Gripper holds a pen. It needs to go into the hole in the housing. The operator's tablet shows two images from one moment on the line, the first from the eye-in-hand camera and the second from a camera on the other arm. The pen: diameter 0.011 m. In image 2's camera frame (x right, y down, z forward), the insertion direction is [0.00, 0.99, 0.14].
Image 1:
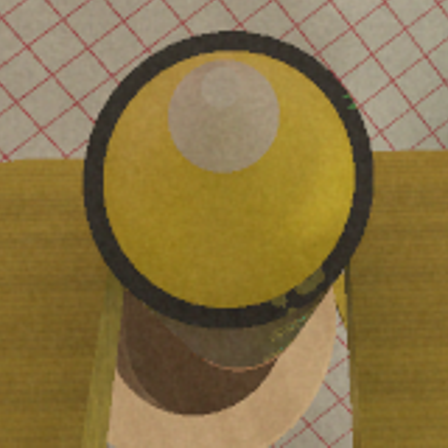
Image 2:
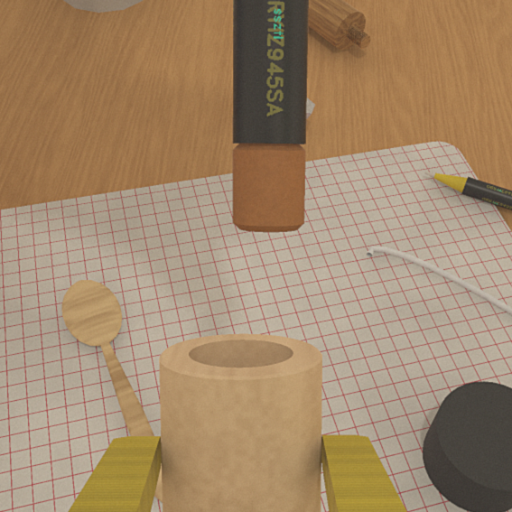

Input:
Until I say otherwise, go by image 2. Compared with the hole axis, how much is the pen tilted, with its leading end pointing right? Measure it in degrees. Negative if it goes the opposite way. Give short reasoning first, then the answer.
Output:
Leading end at (268, 229)
30 mm back along its center line: (270, 23)
If it were straight, that would be at (268, 24)
The difference has a component of 2.4 px right
At about 6.85 px/mm, that's 2.4 / 6.85 = 0.4 mm
Its tail end leans asin(0.4 / 30) = 1° that way, so its leading end points left
Answer: -1
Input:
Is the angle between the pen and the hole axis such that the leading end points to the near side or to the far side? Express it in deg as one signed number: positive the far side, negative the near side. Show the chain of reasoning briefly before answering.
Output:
Leading end at (268, 229)
30 mm back along its center line: (270, 23)
If it were straight, that would be at (268, 24)
The difference has a component of 0.8 px to the near side
At about 1.37 px/mm, that's 0.8 / 1.37 = 0.6 mm
Its tail end leans asin(0.6 / 30) = 1° that way, so its leading end points to the far side
Answer: 1
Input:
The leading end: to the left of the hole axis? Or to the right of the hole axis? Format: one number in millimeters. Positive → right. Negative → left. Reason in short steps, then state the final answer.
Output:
Leading end at (268, 229), hole at (241, 352)
Gap along the axis ≈ 19.7 mm
Pushed straight in, it lands at (268, 354)
Its miss has a component of 27.2 px right
Scale that way ≈ 6.37 px/mm
Offset = 27.2 / 6.37 = 4.3 mm
Answer: 4.3
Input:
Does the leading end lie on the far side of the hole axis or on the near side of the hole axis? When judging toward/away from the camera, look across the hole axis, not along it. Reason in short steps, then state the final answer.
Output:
Leading end at (268, 229), hole at (241, 352)
Gap along the axis ≈ 19.7 mm
Pushed straight in, it lands at (268, 354)
Its miss has a component of 2.4 px to the near side
Scale that way ≈ 1.71 px/mm
Offset = 2.4 / 1.71 = 1.4 mm
Answer: Near side
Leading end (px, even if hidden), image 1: (240, 300)
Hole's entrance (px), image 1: (195, 319)
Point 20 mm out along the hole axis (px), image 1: (185, 307)
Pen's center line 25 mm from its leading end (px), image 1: (238, 285)
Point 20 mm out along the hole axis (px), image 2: (240, 226)
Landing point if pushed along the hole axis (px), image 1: (244, 313)
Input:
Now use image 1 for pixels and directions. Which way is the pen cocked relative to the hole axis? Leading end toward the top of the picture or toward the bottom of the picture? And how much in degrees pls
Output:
1° up
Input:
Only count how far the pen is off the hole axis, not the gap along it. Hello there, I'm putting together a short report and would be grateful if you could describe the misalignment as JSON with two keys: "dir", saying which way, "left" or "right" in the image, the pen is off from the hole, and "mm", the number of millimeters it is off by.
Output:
{"dir": "right", "mm": 4.5}
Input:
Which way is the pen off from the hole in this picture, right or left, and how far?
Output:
Right, 4.5 mm
